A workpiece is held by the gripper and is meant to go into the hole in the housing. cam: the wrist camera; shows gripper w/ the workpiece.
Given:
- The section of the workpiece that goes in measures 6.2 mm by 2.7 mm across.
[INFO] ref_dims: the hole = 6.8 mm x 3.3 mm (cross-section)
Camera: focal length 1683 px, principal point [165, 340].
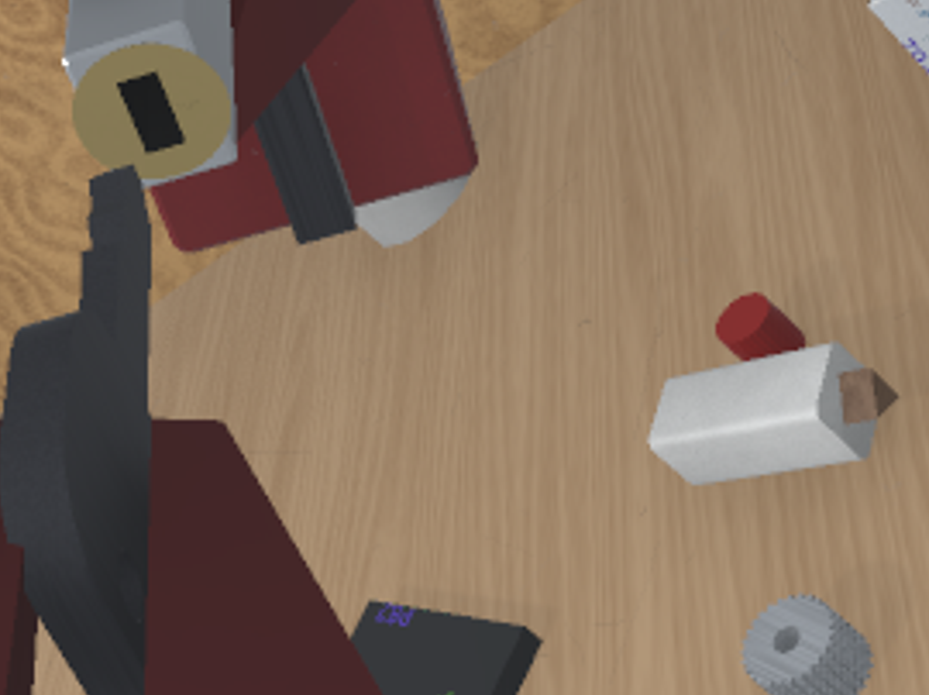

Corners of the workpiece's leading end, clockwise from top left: [98, 174], [133, 163], [142, 183], [107, 194]

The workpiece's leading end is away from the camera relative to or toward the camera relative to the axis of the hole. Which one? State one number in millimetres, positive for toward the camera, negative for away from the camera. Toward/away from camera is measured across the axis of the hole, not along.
0
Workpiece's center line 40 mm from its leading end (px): [98, 600]

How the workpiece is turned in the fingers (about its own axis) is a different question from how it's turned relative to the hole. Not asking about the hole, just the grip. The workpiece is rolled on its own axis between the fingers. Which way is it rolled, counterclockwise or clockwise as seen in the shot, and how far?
Counterclockwise, 20°

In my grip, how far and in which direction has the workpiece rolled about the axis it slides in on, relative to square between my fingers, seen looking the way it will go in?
20° counterclockwise
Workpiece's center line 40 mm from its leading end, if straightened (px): [99, 599]
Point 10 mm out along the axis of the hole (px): [149, 188]
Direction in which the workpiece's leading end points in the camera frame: [0.01, -0.65, 0.76]
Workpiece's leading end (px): [120, 179]

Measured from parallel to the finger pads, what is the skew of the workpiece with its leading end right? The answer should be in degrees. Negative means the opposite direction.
0
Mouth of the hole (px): [151, 113]

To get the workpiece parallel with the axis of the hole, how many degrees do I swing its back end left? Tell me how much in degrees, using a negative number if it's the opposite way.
0
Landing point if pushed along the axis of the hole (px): [123, 110]
